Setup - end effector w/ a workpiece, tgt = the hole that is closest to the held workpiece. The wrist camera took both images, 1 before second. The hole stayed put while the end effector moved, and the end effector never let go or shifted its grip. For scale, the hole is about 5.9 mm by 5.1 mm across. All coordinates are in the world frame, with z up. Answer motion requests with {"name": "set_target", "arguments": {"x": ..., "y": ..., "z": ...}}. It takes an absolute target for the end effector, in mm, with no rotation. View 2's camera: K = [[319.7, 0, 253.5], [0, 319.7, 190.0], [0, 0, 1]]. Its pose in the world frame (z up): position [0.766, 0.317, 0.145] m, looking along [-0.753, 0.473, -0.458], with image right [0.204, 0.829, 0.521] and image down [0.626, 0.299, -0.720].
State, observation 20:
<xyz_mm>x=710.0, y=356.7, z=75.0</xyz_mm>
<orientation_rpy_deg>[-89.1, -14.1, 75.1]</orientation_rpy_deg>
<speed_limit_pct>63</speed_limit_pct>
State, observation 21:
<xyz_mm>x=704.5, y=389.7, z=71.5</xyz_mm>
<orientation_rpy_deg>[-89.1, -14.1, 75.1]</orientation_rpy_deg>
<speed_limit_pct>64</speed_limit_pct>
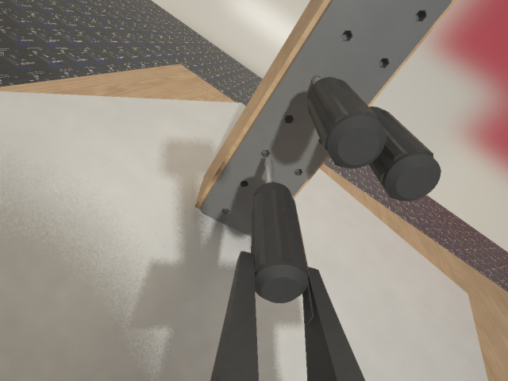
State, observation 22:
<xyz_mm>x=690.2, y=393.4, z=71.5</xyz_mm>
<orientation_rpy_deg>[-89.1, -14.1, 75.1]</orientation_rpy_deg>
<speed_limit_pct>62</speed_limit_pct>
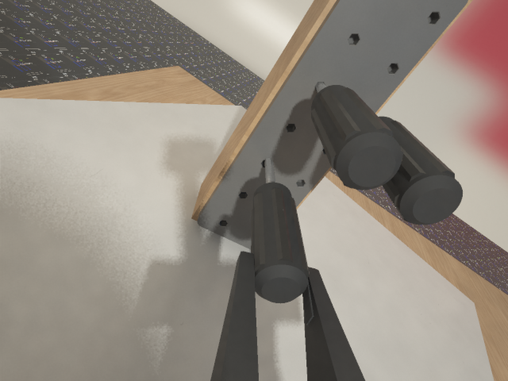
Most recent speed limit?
62%
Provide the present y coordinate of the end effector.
393.4
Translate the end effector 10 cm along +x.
{"name": "set_target", "arguments": {"x": 790.2, "y": 393.4, "z": 71.5}}
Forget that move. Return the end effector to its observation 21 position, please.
{"name": "set_target", "arguments": {"x": 704.5, "y": 389.7, "z": 71.5}}
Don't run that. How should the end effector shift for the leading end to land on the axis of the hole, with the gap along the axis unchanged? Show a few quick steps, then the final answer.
Now at x=690.2, y=393.4, z=71.5
Move by x=0.0, y=-0.2, z=-3.2
x: 690.2 + 0.0 = 690.2
y: 393.4 - 0.2 = 393.2
z: 71.5 - 3.2 = 68.3
Answer: {"name": "set_target", "arguments": {"x": 690.2, "y": 393.2, "z": 68.3}}
